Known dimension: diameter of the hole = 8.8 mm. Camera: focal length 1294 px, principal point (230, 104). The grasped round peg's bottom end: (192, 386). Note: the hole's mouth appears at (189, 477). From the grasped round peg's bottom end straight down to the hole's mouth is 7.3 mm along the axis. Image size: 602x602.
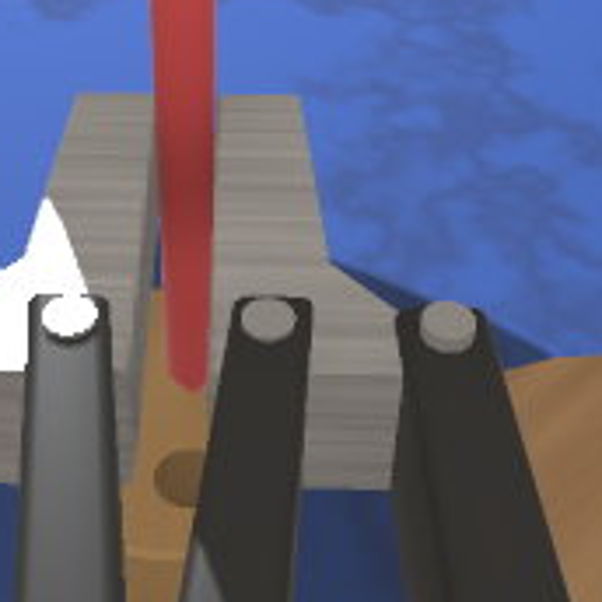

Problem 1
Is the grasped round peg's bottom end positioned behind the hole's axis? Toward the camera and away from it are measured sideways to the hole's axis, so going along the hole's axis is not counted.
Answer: yes
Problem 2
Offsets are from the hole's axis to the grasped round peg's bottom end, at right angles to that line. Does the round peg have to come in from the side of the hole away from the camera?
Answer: Yes
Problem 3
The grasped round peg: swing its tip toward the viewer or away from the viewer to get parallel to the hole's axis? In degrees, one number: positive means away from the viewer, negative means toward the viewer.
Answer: 0.9
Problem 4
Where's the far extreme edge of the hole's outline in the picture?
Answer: (189, 449)
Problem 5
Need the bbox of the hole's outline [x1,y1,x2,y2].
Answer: [153, 449, 225, 507]
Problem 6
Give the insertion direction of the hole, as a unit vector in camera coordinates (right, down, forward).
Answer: [-0.01, 0.81, 0.58]
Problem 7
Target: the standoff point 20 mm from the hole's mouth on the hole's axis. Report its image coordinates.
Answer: (187, 363)
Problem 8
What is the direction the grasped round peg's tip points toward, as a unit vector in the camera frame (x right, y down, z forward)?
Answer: [0.00, 0.82, 0.57]
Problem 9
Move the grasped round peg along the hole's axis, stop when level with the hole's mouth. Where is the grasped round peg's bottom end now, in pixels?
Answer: (193, 425)
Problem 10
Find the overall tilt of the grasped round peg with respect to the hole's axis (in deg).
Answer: 1.1°
